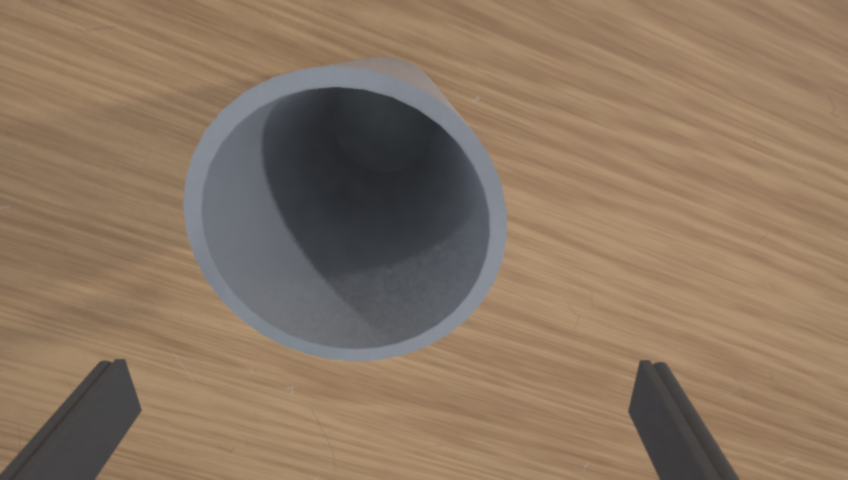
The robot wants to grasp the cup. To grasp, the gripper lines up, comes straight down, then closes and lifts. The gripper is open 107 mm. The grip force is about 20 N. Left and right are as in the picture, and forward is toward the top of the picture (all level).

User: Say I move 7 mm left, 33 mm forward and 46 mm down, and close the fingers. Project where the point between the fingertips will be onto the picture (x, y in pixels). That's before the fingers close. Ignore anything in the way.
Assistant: (367, 168)

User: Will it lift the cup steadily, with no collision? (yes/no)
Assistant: yes

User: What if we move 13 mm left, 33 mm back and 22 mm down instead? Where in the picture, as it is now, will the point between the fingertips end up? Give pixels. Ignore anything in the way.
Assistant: (348, 421)

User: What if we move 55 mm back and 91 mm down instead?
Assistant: (404, 334)
